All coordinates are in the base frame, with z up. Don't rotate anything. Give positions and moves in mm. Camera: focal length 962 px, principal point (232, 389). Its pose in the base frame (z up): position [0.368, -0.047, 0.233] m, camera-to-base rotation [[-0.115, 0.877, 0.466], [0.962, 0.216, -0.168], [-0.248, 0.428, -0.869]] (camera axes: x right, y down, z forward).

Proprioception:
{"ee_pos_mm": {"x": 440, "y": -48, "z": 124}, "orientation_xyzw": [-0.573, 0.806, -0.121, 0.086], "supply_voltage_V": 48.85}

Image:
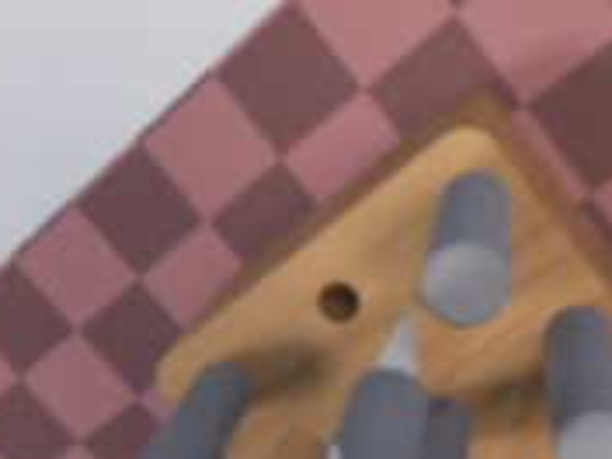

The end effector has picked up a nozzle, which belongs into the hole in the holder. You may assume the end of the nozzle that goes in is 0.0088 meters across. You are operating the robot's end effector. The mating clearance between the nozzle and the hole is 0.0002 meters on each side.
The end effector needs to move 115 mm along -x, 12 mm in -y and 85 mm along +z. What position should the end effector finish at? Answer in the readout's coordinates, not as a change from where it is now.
{"x": 325, "y": -60, "z": 209}

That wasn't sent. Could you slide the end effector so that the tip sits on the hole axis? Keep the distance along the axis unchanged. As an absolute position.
{"x": 444, "y": -63, "z": 124}
